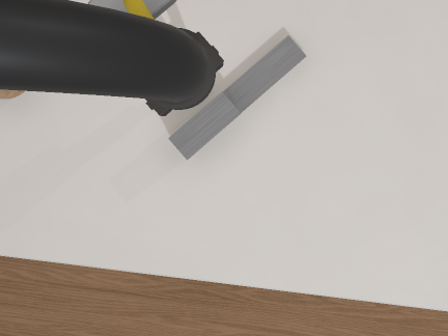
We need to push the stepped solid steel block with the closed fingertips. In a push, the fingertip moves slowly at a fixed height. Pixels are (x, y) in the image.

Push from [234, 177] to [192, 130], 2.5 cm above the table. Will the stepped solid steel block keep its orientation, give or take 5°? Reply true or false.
false
